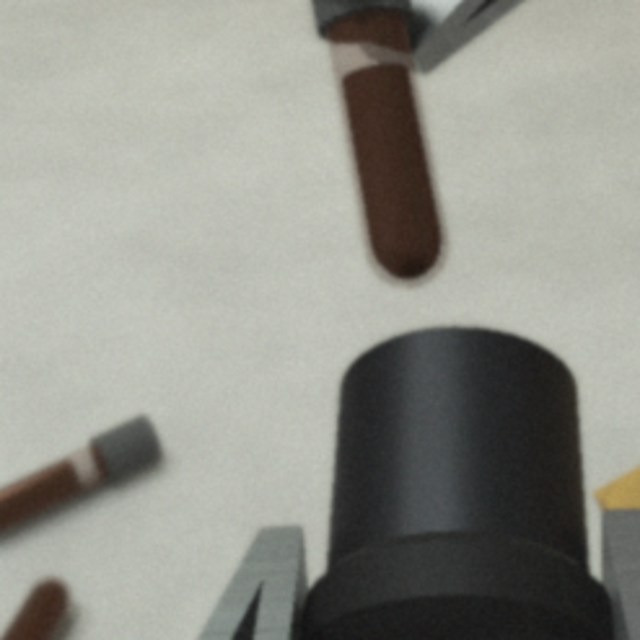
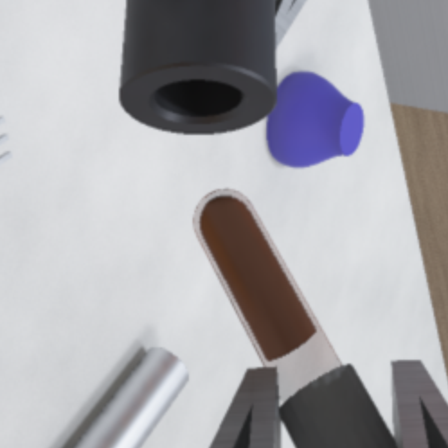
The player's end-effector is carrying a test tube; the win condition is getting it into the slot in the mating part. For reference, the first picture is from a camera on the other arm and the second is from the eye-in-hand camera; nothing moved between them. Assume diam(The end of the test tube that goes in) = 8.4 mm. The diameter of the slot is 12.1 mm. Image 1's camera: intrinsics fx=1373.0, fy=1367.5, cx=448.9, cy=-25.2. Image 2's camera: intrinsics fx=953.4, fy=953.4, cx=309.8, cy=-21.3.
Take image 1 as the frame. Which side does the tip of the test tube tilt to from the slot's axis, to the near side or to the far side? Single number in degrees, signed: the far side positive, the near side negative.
25
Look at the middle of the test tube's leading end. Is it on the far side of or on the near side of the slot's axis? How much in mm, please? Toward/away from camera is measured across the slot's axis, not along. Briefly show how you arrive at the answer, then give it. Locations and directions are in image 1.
Image 1: tip at [414, 286], slot at [458, 390]
Image 2: tip at [210, 194], slot at [198, 102]
Let g be the gap along the axis, d the offset away from image 1's camera, and s the offset to the right in image 1
s ≈ -4.3 mm
In image 1 it looks 9.8 mm out along the axis: 0.86 g - 0.52 d - 0.01 s = 9.8
In image 2 it looks 1.9 mm across the axis (right is positive): -0.83 d - 0.55 s = 1.9
Solving: g = 11.7 mm, d = 0.6 mm
=> 0.6 mm to the far side
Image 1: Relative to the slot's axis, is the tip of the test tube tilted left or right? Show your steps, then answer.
Tip at [414, 286]
20 mm back along its center line: [378, 95]
If it were straight, that would be at [419, 132]
The difference has a component of 39.5 px left
At about 9.43 px/mm, that's 39.5 / 9.43 = 4.2 mm
Its rear end leans asin(4.2 / 20) = 12° that way, so its tip points right
=> right
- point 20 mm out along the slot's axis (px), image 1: [459, 216]
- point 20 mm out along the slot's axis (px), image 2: [194, 246]
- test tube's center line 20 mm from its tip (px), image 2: [283, 328]
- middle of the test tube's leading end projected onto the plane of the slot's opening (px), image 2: [212, 115]
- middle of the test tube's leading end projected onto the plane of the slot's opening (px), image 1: [411, 393]
